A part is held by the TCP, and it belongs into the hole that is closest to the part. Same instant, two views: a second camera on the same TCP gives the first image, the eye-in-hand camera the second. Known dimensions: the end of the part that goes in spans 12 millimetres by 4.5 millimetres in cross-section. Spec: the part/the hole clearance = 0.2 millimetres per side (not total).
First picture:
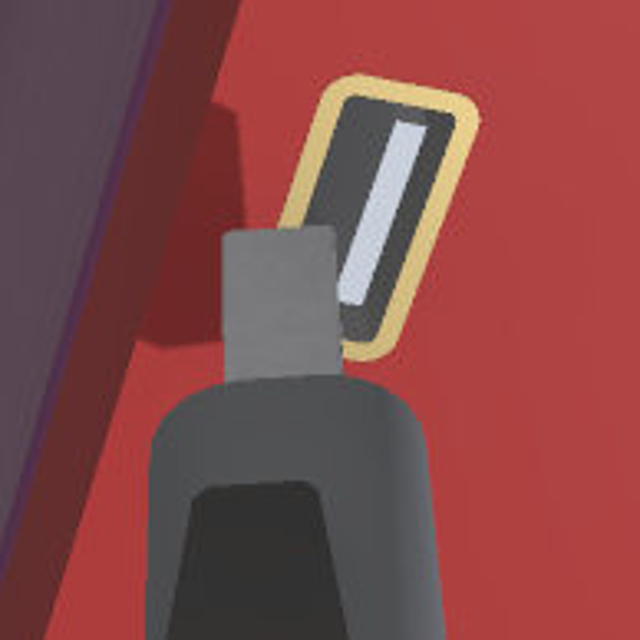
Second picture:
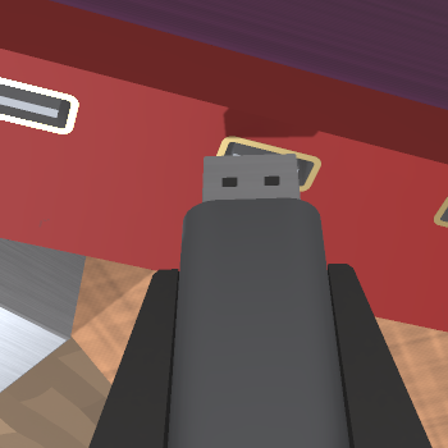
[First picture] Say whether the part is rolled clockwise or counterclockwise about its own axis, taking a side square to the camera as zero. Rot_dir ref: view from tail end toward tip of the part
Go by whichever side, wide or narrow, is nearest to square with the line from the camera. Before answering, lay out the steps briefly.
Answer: Across its tip, its midline runs from (233, 346) to (341, 338)
Square to the camera, that would run from (233, 344) to (341, 340)
So it's rolled about 2° counterclockwise
Answer: Counterclockwise
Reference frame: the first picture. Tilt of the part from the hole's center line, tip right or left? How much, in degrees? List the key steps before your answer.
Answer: Tip at (287, 342)
10 mm back along its center line: (294, 501)
If it were straight, that would be at (309, 503)
The difference has a component of 15.1 px left
At about 25.88 px/mm, that's 15.1 / 25.88 = 0.6 mm
Its tail end leans asin(0.6 / 10) = 3° that way, so its tip points right
Answer: Right, 3°
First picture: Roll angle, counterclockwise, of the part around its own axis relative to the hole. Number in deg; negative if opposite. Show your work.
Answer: Across its tip, its midline runs from (233, 346) to (341, 338)
Matched to the hole, that would run from (235, 331) to (339, 353)
So it's rolled about 20° counterclockwise
Answer: 20
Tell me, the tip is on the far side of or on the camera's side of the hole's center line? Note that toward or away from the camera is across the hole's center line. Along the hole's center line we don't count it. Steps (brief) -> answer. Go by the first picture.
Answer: The first picture: tip at (287, 342), hole at (360, 222)
The second picture: tip at (250, 167), hole at (267, 164)
Let g be the gap along the axis, d the offset away from the first picture's camera, and s the offset to the right in the first picture
s ≈ -3.8 mm
In the first picture it looks 4.3 mm out along the axis: 0.59 g + 0.8 d + 0.02 s = 4.3
In the second picture it looks -2.2 mm across the axis (right is positive): -1.0 d + 0.05 s = -2.2
Solving: g = 4.7 mm, d = 2.0 mm
Answer: Far side
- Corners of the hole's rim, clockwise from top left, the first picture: (346, 92), (459, 113), (373, 344), (266, 326)
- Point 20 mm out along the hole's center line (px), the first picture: (418, 544)
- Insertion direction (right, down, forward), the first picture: [-0.10, -0.60, 0.79]
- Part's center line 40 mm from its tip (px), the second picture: (258, 430)
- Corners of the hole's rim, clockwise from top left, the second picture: (229, 140), (315, 162), (303, 187), (219, 166)
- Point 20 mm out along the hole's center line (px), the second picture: (270, 274)
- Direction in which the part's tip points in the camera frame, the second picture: [-0.04, -0.59, 0.80]
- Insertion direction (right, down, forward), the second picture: [-0.02, -0.64, 0.77]
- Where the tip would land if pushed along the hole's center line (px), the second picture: (250, 144)
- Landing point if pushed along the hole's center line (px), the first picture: (278, 274)
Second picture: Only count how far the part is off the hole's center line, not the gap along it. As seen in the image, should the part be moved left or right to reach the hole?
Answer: Right
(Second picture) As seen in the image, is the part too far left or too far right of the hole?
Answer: Too far left
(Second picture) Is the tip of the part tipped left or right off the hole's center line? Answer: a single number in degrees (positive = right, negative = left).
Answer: -1
